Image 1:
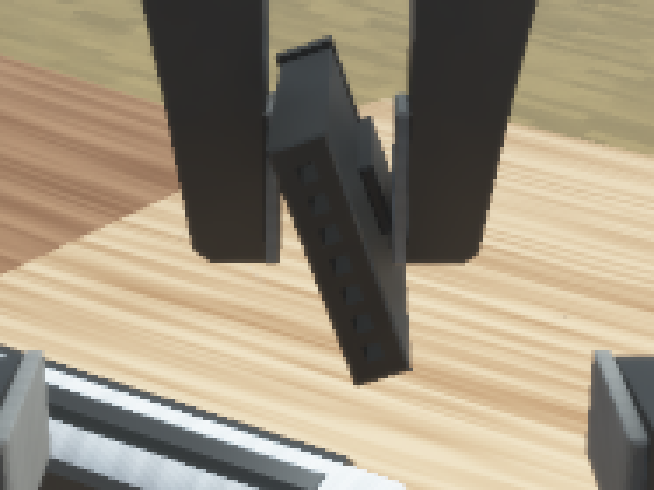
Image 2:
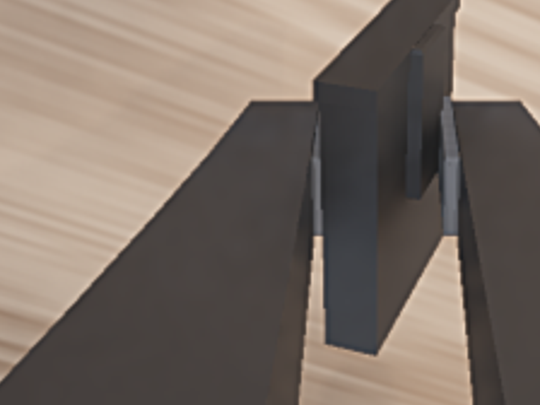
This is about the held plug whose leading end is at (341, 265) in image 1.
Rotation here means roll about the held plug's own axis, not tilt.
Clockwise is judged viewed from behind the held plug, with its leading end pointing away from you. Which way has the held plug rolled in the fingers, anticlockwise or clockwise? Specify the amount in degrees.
Clockwise, 19.6 degrees
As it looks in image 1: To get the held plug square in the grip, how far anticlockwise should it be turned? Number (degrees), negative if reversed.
-19.6
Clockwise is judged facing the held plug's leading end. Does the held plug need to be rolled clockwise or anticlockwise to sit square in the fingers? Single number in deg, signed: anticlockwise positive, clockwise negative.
-19.6
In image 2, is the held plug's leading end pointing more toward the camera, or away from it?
Away
